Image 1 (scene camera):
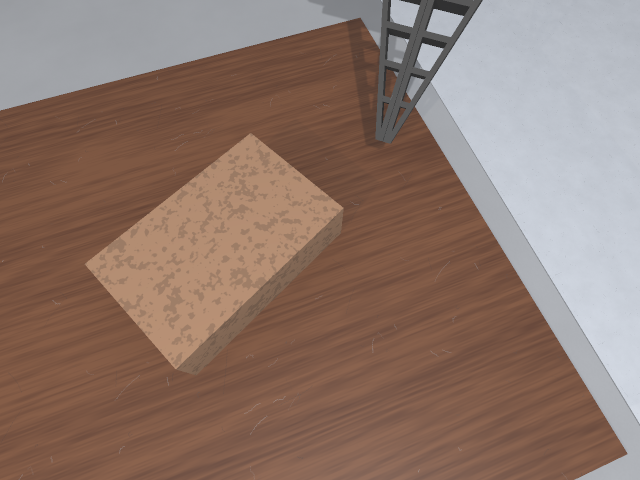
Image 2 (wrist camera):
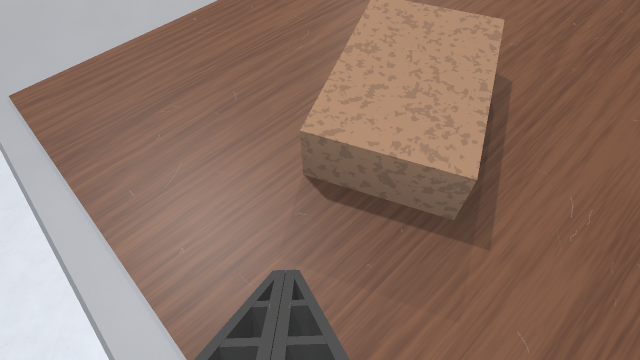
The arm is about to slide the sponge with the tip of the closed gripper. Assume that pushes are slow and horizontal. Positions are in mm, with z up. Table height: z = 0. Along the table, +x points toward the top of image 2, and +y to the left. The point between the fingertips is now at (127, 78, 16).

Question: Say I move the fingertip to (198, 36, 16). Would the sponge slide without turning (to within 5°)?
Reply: Yes.
